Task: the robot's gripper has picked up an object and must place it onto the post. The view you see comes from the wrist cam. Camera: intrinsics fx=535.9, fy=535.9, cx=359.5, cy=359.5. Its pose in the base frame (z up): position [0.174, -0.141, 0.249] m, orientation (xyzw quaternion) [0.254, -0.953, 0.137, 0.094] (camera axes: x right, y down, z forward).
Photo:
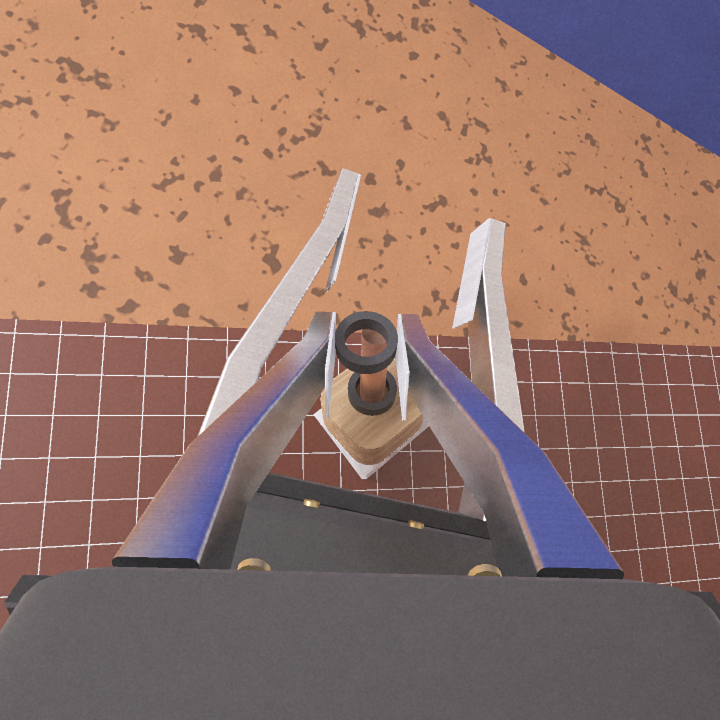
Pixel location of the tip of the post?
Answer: (376, 332)

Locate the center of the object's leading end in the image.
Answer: (365, 347)

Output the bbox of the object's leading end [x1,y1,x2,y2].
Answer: [335, 321, 396, 374]

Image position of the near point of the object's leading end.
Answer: (364, 374)

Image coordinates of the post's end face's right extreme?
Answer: (391, 332)

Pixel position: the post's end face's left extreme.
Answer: (361, 331)

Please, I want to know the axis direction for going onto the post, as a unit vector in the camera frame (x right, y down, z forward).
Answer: [-0.01, 0.49, 0.87]

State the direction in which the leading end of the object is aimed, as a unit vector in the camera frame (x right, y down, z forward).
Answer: [-0.02, 0.48, 0.87]

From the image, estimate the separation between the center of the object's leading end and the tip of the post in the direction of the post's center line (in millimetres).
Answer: 3

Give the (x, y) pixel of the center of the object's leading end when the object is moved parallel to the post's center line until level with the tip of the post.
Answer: (365, 351)

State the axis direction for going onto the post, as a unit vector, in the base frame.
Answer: [-0.33, 0.14, -0.93]

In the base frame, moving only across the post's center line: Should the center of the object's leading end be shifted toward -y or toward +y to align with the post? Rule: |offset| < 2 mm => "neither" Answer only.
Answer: -y

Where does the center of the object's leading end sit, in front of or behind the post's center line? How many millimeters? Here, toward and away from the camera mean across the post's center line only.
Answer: 8 mm in front

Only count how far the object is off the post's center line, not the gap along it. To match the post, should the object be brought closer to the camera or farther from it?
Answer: Farther

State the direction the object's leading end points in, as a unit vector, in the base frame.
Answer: [-0.33, 0.14, -0.93]
